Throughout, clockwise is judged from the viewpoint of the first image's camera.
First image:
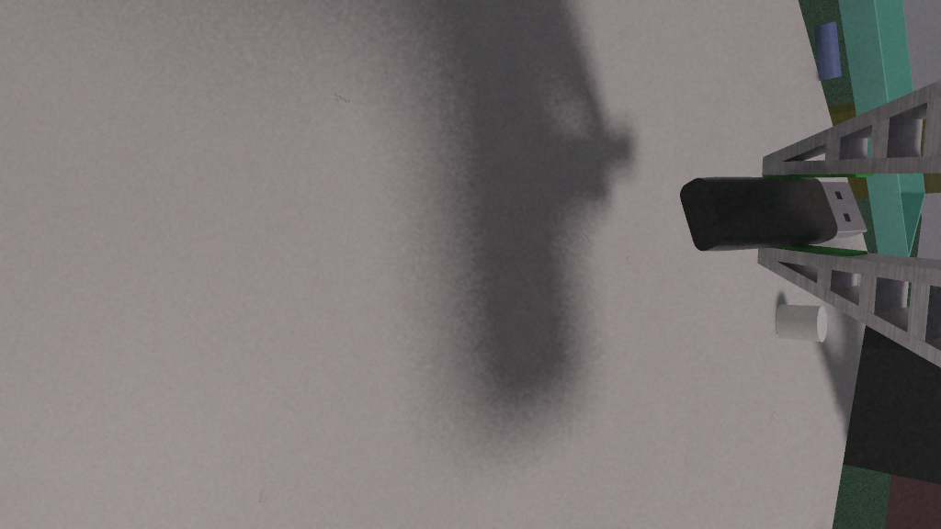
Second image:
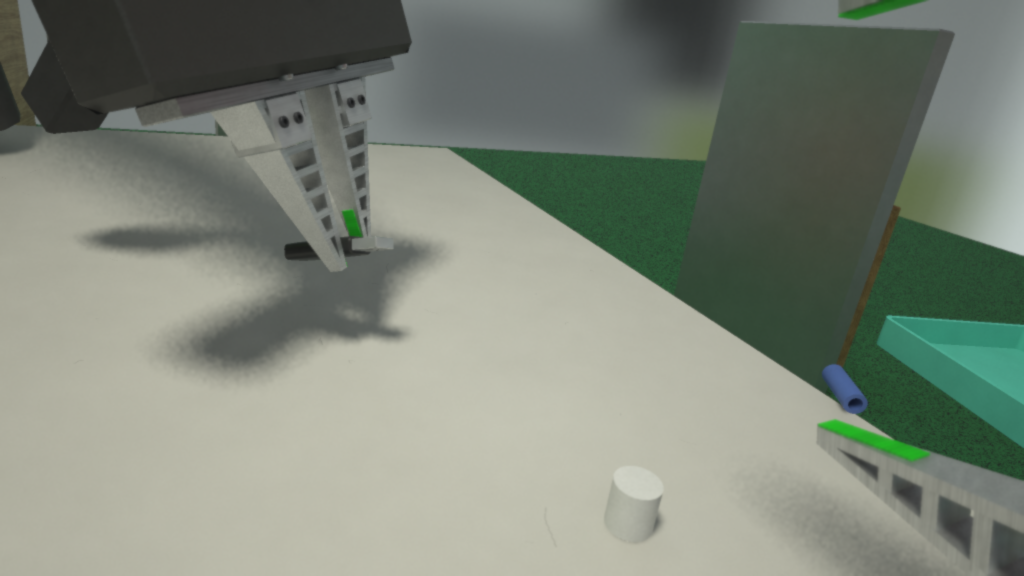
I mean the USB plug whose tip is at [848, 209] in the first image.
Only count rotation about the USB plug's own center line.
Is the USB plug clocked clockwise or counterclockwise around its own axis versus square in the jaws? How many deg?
25° counterclockwise
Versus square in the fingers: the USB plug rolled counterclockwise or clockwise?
counterclockwise
